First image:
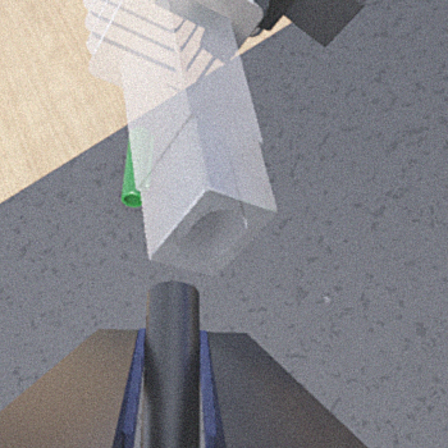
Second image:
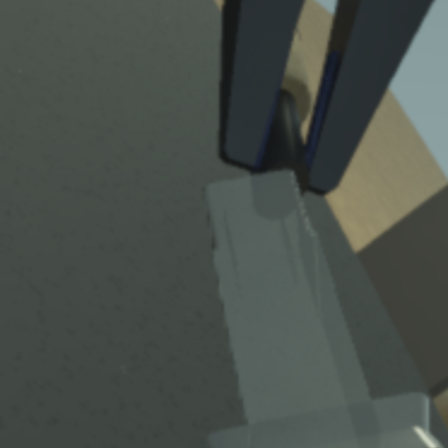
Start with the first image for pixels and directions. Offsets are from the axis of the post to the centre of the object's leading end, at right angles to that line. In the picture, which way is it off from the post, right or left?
right

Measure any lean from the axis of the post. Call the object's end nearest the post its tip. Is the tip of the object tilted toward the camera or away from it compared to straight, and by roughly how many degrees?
Toward the camera, 2°

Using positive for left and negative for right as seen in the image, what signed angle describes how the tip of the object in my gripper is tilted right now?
-8°

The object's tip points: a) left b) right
b

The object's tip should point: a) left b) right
a
